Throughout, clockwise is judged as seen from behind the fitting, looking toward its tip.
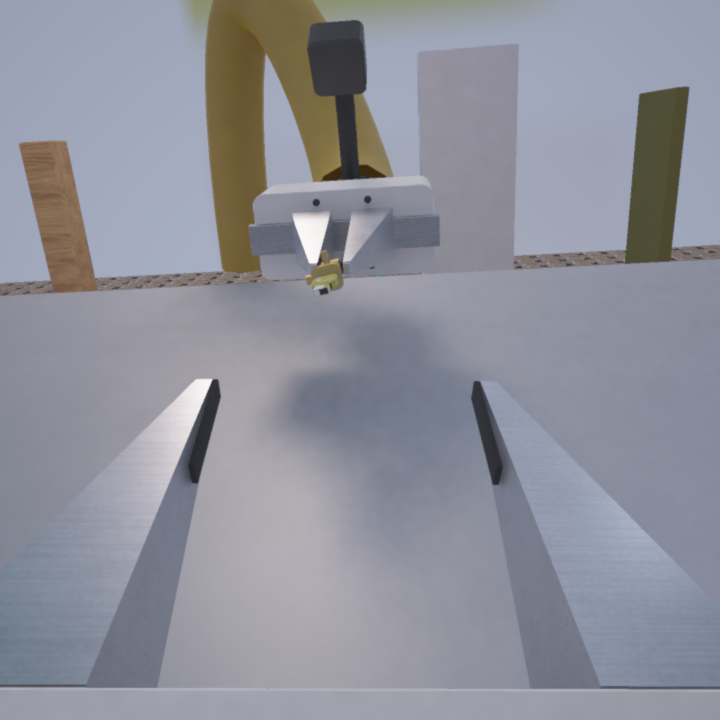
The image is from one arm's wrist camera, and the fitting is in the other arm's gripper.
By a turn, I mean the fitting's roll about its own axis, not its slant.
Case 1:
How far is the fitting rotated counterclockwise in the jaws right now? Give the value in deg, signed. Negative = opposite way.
-11
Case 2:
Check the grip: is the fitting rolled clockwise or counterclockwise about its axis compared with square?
Clockwise
